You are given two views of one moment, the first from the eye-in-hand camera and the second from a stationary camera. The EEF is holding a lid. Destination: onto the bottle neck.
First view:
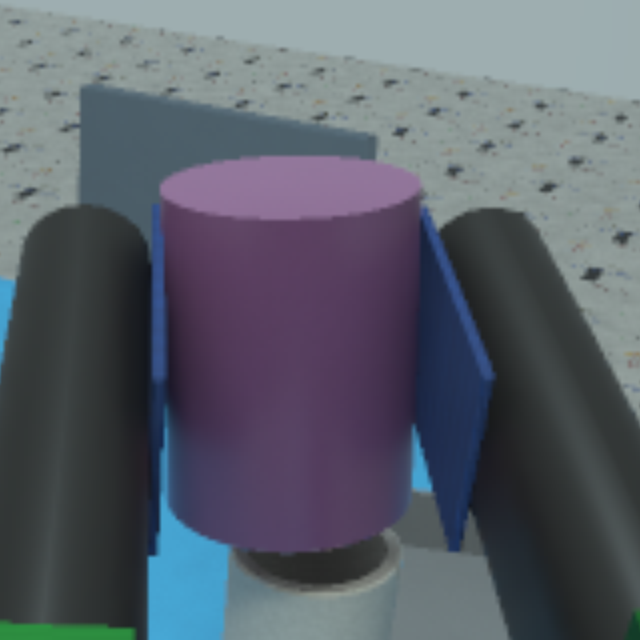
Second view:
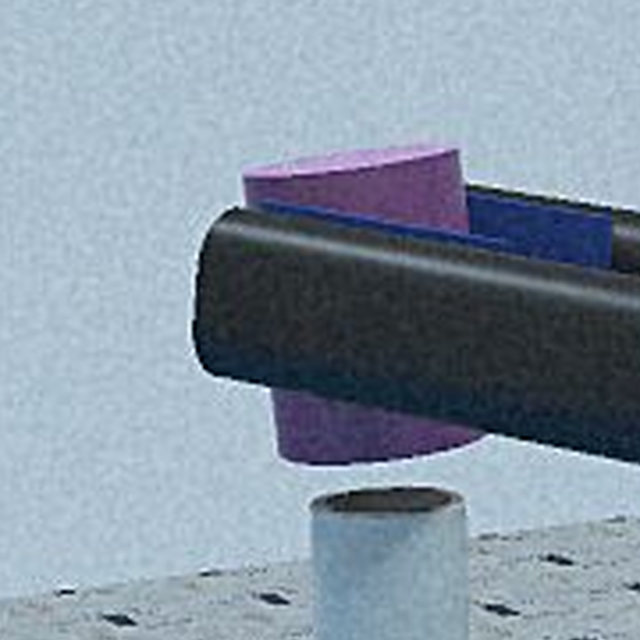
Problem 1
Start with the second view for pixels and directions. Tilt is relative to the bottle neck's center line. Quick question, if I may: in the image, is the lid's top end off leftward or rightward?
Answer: It is off 6° leftward.
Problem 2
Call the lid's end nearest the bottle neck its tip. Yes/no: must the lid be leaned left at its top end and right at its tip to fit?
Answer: no
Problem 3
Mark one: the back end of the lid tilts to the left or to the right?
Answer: left
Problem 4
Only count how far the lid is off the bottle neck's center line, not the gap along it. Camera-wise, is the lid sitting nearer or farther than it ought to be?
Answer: nearer
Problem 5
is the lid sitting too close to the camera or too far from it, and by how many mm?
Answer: too close to the camera, 4.0 mm
